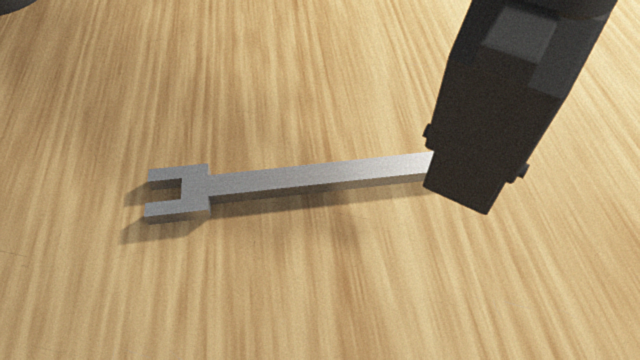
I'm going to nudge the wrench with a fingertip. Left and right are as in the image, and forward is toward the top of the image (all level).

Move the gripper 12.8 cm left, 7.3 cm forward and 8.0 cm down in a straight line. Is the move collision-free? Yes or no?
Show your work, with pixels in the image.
Path of the gripper's tip: (460, 187) to (202, 165)
Height above the table: 8.4 cm to 0.4 cm
After 15.7 cm, a finger hits the wrench at (227, 175).
Answer: No
